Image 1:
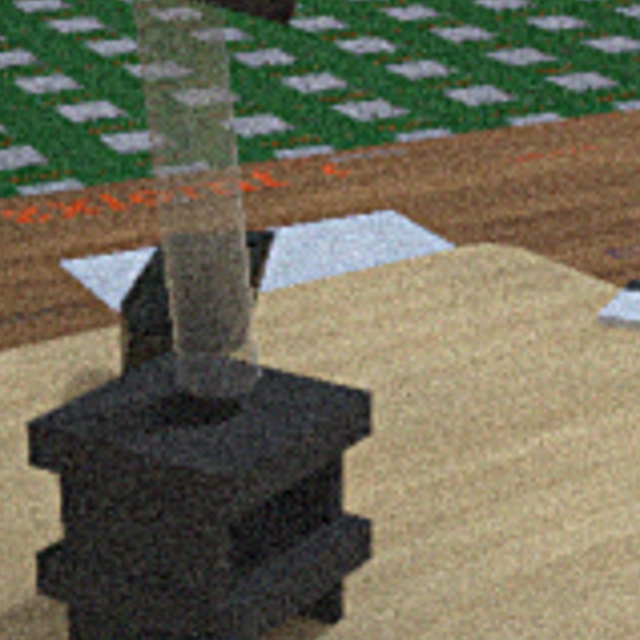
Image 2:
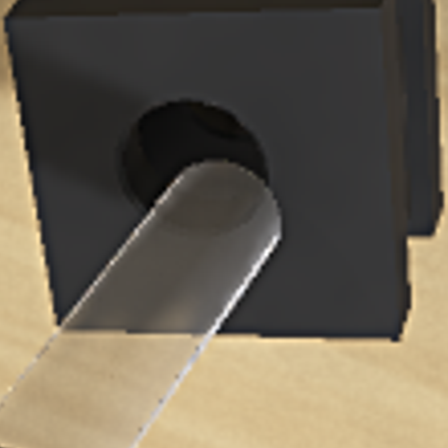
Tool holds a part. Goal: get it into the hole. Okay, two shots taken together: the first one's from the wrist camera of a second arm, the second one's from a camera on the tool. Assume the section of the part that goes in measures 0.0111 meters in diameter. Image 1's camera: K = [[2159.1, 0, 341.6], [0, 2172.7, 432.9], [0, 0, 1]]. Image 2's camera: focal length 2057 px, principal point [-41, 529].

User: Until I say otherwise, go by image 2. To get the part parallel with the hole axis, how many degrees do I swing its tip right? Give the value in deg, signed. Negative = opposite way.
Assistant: -6
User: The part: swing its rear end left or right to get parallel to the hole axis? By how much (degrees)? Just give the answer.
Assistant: Right, 6°
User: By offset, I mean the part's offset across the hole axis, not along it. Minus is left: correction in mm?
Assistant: -4.7 mm
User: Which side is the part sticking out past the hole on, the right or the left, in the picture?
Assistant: right
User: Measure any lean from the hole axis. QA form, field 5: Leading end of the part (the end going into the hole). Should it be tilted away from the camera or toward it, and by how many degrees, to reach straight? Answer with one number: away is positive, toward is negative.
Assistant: 4°
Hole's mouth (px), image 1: [188, 407]
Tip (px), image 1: [220, 382]
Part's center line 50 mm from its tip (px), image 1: [181, 37]
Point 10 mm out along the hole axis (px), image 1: [186, 339]
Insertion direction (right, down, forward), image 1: [0.00, 0.92, 0.39]
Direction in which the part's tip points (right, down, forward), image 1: [0.07, 0.87, 0.49]
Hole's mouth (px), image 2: [191, 169]
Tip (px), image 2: [227, 209]
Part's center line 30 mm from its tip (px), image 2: [97, 385]
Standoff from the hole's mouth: 3.0 mm
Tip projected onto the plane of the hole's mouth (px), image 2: [234, 194]
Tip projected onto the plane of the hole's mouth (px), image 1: [220, 402]
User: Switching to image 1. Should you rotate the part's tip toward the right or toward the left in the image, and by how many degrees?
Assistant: Toward the left, 4°
